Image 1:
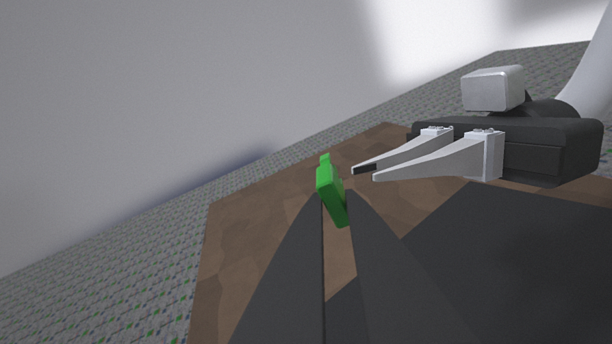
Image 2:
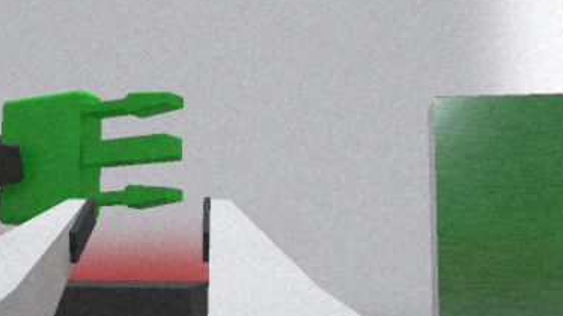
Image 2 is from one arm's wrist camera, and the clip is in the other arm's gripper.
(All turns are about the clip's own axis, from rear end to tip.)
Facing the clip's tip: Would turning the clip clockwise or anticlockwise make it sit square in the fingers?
Anticlockwise
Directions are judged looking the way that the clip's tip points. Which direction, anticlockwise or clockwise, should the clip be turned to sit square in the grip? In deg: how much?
Clockwise, 18°
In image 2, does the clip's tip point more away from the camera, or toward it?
Toward
